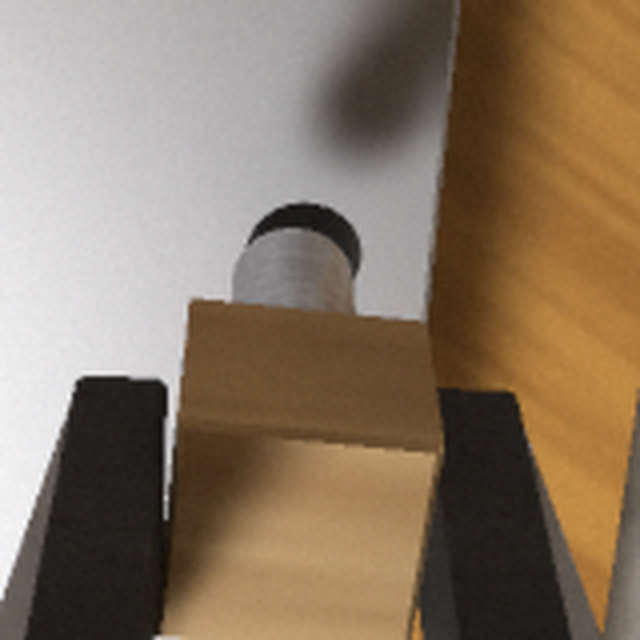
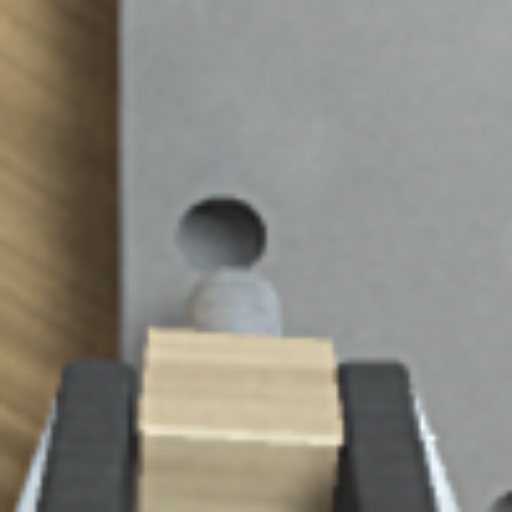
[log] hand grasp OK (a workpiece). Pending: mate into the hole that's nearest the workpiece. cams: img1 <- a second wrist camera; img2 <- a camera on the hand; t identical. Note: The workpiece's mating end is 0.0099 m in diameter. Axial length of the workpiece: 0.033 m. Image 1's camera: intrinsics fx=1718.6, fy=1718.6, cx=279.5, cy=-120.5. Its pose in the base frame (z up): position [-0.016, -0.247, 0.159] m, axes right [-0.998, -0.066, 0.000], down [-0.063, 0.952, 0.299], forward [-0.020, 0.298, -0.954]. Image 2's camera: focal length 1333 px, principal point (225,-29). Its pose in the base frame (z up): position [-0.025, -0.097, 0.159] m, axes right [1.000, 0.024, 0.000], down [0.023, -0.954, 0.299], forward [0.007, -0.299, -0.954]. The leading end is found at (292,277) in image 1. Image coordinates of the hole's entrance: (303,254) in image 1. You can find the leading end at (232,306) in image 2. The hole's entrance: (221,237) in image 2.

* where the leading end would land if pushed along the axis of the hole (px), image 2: (232,262)
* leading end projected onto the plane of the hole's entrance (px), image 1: (291,222)
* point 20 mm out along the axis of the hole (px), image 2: (221,336)
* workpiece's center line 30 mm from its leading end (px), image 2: (234,494)
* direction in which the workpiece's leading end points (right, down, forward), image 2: [0.00, -0.30, 0.95]
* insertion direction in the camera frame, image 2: [0.00, -0.30, 0.95]
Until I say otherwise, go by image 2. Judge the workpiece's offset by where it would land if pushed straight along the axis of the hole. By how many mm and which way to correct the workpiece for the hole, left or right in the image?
1.2 mm left
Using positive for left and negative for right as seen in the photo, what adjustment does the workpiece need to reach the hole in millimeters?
+1.2 mm
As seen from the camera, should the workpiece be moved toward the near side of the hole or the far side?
near
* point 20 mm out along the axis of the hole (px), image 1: (307,386)
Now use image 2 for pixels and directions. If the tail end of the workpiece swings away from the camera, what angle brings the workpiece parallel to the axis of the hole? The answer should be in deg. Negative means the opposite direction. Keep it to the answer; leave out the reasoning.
0
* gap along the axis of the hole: 9.3 mm
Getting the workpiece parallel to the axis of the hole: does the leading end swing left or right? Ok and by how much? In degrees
0°
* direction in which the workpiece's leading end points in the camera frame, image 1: [0.00, -0.30, 0.95]
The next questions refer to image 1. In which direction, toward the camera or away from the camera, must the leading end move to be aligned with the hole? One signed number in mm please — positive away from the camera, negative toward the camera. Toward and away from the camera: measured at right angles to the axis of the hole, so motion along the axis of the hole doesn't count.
3.2
